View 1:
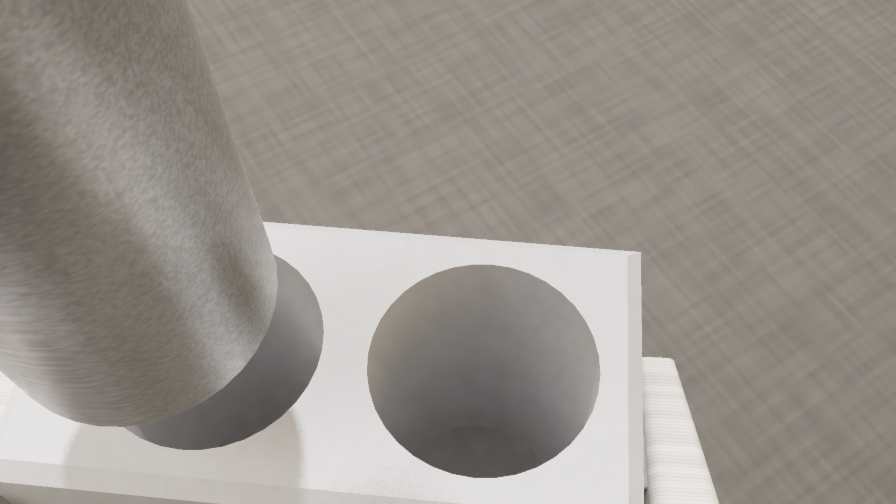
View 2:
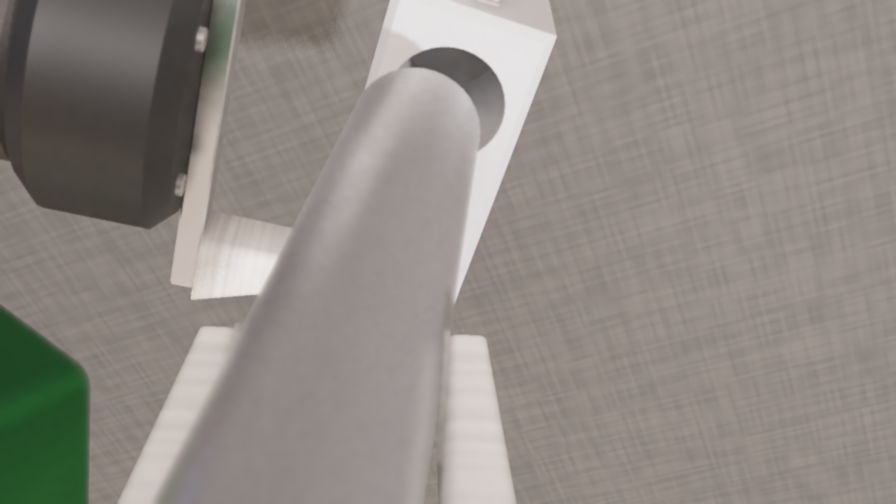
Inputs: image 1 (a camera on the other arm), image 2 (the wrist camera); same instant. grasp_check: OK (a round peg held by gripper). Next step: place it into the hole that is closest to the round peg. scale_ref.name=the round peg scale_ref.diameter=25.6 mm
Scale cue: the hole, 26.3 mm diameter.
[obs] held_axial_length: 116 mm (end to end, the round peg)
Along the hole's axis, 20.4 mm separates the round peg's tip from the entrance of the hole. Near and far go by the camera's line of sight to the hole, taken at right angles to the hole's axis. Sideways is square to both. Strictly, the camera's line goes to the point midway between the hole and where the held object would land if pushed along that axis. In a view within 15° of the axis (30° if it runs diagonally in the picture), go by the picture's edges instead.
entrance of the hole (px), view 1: (209, 339)
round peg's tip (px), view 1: (139, 293)
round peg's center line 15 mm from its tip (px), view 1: (82, 208)
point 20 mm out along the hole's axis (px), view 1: (161, 247)
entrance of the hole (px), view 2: (445, 105)
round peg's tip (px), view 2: (415, 130)
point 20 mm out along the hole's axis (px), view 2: (441, 139)
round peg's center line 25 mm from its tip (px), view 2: (398, 182)
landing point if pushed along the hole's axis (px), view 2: (422, 95)
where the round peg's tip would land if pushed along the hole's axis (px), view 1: (193, 382)

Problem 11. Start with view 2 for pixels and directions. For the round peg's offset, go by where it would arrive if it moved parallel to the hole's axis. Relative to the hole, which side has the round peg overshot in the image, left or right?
Left

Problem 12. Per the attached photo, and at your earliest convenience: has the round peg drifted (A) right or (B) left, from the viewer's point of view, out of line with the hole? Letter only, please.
B

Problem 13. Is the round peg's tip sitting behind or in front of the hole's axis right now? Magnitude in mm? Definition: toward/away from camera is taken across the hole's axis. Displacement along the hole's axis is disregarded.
1 mm in front

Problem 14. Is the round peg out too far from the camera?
No

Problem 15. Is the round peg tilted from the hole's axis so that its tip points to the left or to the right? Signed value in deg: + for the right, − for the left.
3

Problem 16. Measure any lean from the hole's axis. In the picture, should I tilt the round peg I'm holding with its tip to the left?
Yes

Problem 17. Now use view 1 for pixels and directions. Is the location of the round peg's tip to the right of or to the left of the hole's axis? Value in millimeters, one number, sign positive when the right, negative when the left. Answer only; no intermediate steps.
-4

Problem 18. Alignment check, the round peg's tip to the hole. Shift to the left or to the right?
right
